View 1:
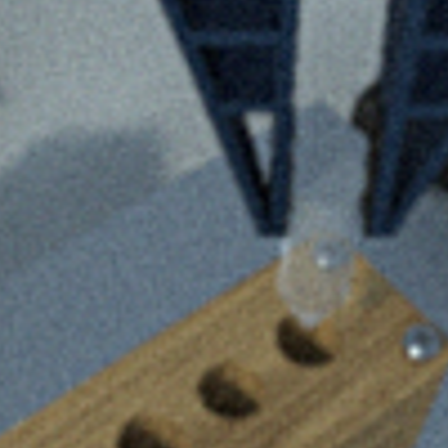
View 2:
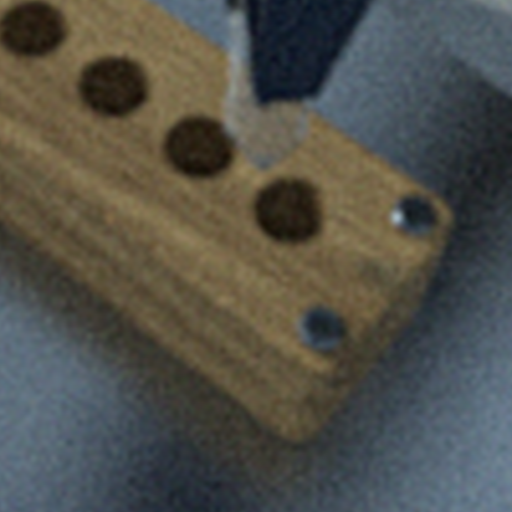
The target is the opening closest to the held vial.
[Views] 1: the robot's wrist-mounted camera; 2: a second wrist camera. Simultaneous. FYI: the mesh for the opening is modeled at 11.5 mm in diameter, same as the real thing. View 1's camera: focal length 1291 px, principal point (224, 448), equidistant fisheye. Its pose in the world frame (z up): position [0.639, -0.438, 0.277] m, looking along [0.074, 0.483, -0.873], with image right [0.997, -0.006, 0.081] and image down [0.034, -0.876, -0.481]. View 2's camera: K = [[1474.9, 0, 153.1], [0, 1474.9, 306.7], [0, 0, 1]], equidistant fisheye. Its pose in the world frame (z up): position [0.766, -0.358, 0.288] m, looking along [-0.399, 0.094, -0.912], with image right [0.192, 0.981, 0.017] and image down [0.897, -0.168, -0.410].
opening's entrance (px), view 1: (307, 339)
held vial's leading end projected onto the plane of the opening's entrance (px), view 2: (255, 205)

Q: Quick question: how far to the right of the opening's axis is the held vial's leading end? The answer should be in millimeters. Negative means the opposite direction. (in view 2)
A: -5

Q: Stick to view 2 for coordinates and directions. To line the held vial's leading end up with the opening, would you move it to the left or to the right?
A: right
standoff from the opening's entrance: 13 mm
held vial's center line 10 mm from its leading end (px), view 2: (266, 122)
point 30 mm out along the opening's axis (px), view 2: (313, 103)
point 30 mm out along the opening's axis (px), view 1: (334, 231)
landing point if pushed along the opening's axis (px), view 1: (298, 363)
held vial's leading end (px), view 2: (262, 162)
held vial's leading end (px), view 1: (309, 320)
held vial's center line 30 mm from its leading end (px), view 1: (325, 203)
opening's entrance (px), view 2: (290, 210)
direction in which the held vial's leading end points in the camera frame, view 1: [-0.02, 0.47, 0.88]

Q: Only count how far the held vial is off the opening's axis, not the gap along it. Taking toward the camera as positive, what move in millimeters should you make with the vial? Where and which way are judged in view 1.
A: -5 mm
